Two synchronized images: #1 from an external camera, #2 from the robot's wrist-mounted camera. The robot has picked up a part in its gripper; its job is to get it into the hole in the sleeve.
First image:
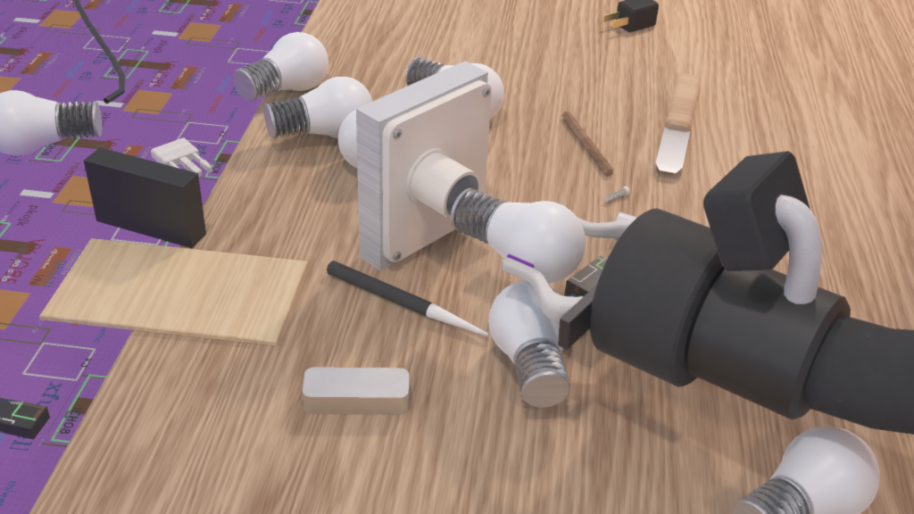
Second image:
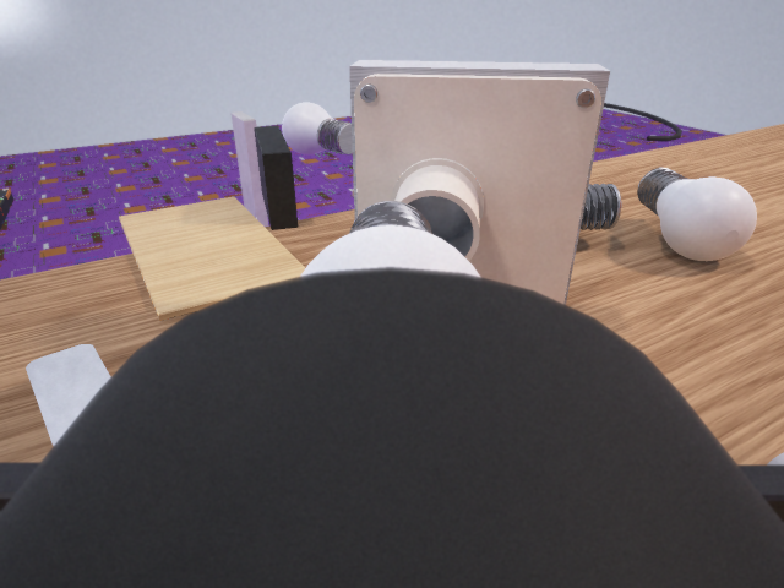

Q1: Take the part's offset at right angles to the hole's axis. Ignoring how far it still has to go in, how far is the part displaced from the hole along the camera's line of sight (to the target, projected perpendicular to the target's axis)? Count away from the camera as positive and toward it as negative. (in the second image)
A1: -0.8 mm
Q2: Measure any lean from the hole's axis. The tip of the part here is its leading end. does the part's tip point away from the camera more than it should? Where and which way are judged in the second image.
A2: yes
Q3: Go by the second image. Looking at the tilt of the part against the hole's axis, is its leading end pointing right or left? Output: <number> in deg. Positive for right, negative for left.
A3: -6
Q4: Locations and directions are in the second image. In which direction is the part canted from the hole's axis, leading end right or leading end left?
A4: Left
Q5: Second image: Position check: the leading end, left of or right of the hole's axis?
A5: Left
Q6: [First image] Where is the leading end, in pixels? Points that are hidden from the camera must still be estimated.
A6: (463, 209)
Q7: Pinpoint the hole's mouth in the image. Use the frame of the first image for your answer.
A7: (462, 195)
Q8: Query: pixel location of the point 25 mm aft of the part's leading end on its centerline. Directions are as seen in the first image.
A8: (499, 224)
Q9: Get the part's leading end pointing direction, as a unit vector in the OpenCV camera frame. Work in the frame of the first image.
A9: [-0.79, -0.35, 0.50]
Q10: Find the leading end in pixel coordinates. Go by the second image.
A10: (390, 239)
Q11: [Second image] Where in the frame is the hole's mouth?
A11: (432, 235)
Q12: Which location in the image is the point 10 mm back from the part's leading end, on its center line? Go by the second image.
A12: (390, 252)
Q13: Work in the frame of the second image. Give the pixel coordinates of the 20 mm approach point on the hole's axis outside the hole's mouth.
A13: (428, 262)
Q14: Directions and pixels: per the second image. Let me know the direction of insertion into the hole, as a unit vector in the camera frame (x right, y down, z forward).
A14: [0.13, -0.49, 0.86]
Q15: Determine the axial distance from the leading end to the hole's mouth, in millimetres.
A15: 12.5
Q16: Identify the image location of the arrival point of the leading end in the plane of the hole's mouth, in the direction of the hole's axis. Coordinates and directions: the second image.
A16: (395, 224)
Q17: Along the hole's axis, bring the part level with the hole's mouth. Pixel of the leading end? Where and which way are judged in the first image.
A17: (447, 199)
